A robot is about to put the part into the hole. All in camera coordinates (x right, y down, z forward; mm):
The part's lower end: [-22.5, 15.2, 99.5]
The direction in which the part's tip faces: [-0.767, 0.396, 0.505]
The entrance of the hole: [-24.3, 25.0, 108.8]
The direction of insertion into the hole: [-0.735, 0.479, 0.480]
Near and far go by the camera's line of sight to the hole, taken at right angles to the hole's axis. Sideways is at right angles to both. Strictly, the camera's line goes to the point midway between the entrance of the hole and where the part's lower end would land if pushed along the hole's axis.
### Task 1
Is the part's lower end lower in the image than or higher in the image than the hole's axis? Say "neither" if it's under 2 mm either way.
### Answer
higher
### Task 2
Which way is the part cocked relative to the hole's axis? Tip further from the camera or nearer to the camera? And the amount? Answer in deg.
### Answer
further, 2°
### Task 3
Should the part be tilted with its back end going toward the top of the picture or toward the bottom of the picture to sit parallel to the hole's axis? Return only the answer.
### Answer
up
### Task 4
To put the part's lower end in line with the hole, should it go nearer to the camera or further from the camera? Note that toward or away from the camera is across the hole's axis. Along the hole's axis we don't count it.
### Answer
further
